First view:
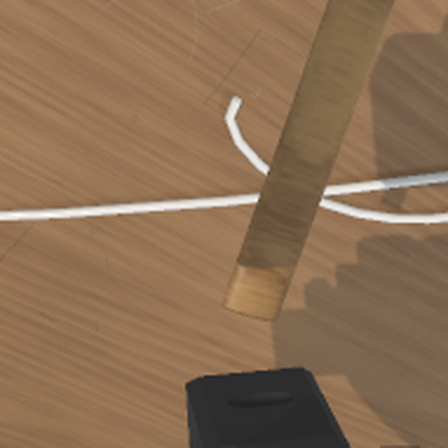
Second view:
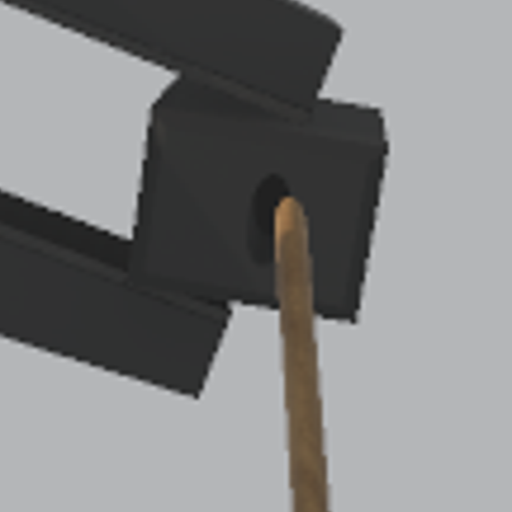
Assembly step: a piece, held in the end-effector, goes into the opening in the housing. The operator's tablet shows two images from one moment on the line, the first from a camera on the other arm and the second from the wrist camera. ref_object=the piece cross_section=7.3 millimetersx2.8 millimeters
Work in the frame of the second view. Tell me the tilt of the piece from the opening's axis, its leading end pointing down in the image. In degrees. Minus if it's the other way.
-24
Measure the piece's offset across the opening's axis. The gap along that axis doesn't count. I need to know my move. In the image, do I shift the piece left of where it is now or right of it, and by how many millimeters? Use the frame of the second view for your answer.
Left of it, 2.2 mm
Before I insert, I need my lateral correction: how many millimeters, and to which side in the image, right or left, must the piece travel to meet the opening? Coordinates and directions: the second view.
2.2 mm, left
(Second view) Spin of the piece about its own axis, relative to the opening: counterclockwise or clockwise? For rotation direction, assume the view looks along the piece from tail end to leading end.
Counterclockwise
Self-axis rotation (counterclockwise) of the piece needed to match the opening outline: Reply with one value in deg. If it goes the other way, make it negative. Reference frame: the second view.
-13
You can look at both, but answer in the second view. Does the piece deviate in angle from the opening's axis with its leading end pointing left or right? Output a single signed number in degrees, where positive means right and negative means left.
-3
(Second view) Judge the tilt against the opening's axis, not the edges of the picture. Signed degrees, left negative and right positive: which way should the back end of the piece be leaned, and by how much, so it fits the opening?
-3°
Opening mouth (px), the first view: (261, 399)
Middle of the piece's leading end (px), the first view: (248, 314)
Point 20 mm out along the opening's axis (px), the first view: (257, 233)
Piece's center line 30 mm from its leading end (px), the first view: (344, 50)
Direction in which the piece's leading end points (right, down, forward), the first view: [-0.35, 0.89, 0.29]
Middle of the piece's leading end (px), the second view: (290, 231)
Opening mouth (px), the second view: (268, 220)
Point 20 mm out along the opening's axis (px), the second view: (260, 257)
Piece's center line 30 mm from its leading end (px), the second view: (306, 450)
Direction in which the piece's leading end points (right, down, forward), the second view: [-0.04, -0.70, 0.71]
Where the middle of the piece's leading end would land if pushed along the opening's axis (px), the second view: (293, 214)
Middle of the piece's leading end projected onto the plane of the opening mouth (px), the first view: (250, 392)
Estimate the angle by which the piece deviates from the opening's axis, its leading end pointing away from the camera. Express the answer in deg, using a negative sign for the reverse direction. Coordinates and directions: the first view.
-12
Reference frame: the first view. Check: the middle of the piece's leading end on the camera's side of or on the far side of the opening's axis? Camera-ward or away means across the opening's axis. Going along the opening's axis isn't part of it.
Far side
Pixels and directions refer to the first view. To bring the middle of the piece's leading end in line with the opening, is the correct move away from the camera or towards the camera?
Towards
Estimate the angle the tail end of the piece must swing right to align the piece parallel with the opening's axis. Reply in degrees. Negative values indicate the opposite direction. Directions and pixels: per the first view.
-21
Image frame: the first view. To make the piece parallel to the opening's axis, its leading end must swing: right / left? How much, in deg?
Right, 21 degrees
